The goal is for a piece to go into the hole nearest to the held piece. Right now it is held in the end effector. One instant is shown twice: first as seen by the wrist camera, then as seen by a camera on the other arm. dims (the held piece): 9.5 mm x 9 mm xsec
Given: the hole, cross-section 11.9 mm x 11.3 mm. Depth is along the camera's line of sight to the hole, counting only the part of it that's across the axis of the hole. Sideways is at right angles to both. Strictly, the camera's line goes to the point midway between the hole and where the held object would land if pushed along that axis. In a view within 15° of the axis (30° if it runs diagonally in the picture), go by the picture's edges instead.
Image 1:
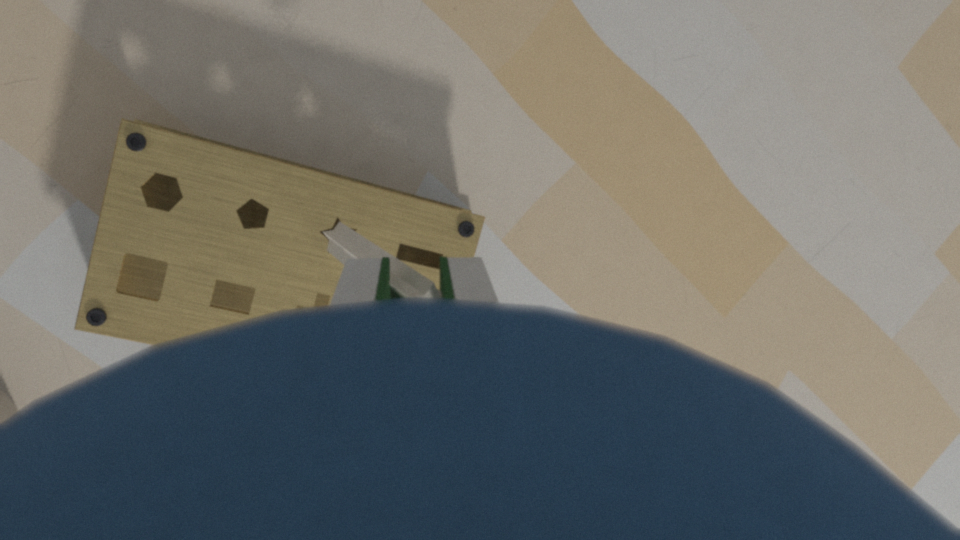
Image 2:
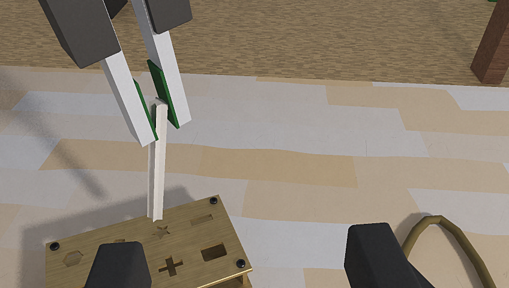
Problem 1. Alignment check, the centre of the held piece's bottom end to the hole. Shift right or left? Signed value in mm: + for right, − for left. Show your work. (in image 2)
Tip at [155, 216], hole at [161, 231]
Gap along the axis ≈ 14.6 mm
Pushed straight in, it lands at [158, 231]
Its miss has a component of 2.3 px left
Scale that way ≈ 1.6 px/mm
Offset = 2.3 / 1.6 = 1.4 mm
Answer: 1.4

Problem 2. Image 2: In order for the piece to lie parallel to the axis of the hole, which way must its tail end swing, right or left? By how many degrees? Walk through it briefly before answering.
Tip at [155, 216]
50 mm back along its center line: [157, 153]
If it were straight, that would be at [141, 156]
The difference has a component of 16.3 px right
At about 1.89 px/mm, that's 16.3 / 1.89 = 8.6 mm
Its tail end leans asin(8.6 / 50) = 10° that way, so its tip points left
Answer: 10° left

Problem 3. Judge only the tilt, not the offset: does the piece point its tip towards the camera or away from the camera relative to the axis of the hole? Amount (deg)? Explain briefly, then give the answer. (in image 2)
Tip at [155, 216]
50 mm back along its center line: [157, 153]
If it were straight, that would be at [141, 156]
The difference has a component of 1.0 px away from the camera
At about 1.17 px/mm, that's 1.0 / 1.17 = 0.9 mm
Its tail end leans asin(0.9 / 50) = 1° that way, so its tip points towards the camera
Answer: 1° towards

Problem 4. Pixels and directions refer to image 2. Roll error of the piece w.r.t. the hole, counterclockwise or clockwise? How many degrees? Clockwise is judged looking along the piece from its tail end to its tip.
9° clockwise

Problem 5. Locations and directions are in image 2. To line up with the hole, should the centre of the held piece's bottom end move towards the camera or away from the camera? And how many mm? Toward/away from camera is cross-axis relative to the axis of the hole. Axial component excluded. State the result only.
1.2 mm towards
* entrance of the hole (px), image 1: [338, 236]
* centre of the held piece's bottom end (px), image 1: [337, 237]
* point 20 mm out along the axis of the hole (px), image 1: [342, 245]
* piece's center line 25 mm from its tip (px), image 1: [358, 253]
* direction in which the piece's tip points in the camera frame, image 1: [-0.39, -0.20, 0.90]
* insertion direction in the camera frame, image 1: [-0.23, -0.18, 0.96]
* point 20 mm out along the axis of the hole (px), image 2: [156, 211]
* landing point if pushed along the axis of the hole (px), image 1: [335, 231]
